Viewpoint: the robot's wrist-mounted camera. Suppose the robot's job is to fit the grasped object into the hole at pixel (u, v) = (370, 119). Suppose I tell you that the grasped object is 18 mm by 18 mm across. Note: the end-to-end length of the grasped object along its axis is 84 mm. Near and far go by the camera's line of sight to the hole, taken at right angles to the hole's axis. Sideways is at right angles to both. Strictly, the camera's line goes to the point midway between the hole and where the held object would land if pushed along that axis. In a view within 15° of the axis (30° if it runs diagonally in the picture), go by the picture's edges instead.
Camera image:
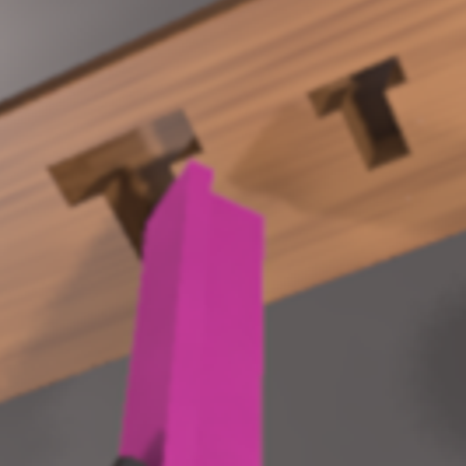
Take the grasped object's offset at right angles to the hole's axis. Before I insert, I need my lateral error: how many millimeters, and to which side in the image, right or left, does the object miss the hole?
20.4 mm, left
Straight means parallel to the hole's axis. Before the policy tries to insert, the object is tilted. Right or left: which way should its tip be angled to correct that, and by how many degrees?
Right, 15 degrees
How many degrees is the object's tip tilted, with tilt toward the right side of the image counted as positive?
-15°
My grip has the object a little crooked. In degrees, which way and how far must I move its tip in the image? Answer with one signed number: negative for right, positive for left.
-15°
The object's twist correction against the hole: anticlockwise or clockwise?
The twist correction is clockwise.
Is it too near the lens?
No
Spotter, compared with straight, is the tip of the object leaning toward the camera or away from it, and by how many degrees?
Toward the camera, 14°
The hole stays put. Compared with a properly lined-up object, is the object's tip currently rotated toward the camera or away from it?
The tip is rotated 14° toward the camera.
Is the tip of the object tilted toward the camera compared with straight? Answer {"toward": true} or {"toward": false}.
{"toward": true}
